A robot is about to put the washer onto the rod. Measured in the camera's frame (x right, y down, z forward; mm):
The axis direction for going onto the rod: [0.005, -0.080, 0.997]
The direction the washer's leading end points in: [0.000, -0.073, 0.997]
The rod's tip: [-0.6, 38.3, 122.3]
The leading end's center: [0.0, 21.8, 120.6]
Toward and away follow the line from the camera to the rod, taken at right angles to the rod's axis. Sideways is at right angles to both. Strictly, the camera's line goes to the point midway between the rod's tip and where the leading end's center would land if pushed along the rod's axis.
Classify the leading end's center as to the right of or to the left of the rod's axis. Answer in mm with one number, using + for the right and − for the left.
+0.3

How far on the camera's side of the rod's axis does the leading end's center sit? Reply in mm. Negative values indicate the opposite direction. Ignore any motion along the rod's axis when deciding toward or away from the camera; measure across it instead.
+16.6

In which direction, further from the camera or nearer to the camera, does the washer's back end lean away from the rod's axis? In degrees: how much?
0°

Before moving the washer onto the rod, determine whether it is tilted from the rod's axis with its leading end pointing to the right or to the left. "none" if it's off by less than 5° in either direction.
none
